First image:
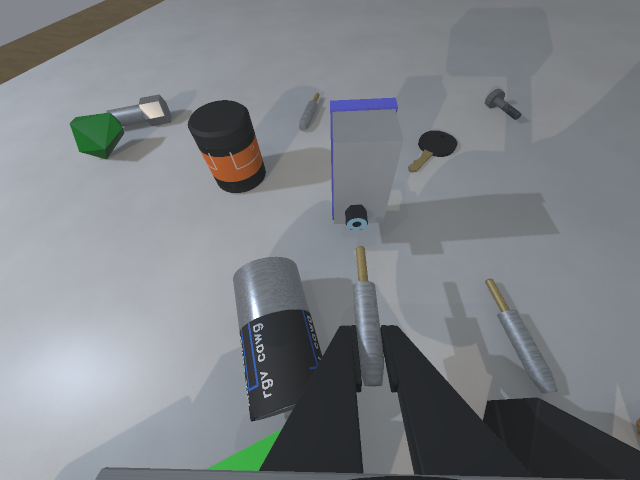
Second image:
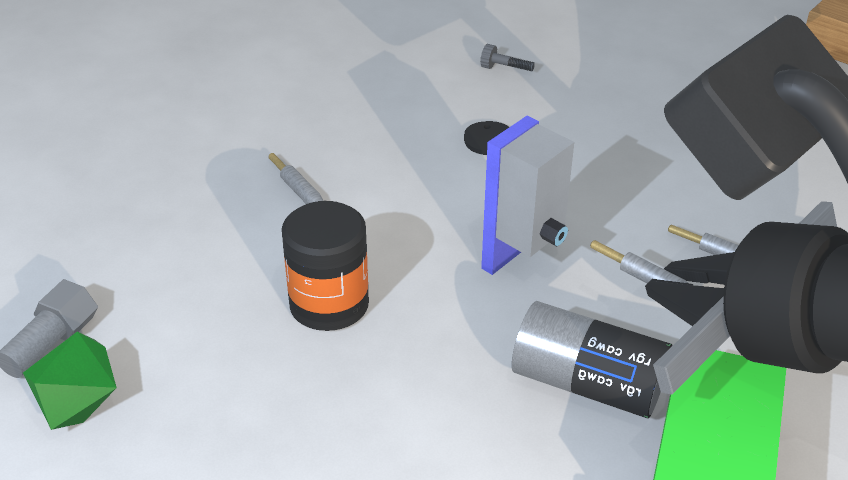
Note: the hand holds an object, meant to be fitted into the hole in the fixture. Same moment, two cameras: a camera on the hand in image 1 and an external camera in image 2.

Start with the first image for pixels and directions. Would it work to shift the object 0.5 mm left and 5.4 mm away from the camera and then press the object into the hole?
Yes. It's already straight, so go ahead.
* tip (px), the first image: [360, 247]
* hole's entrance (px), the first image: [356, 224]
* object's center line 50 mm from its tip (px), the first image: [372, 375]
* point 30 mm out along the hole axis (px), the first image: [361, 280]
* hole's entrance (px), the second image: [561, 236]
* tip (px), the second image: [592, 243]
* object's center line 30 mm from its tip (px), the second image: [648, 273]
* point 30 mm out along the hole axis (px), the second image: [615, 266]
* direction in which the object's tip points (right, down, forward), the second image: [-0.74, -0.42, 0.52]
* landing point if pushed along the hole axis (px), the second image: [562, 227]
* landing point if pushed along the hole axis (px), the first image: [357, 217]
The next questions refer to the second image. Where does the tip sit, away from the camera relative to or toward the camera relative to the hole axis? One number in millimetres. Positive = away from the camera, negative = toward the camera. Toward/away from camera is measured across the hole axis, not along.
-4.0
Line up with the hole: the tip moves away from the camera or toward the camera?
away
